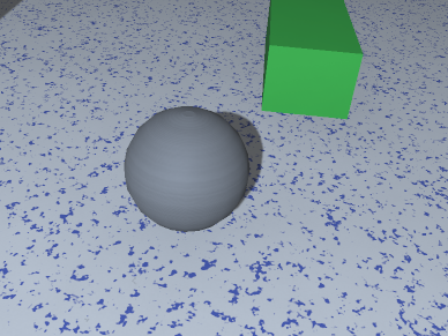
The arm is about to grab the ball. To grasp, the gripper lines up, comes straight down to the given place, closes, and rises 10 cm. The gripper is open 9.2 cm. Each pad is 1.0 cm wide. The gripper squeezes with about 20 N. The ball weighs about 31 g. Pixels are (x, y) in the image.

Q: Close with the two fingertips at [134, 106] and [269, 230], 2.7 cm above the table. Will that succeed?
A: Yes.
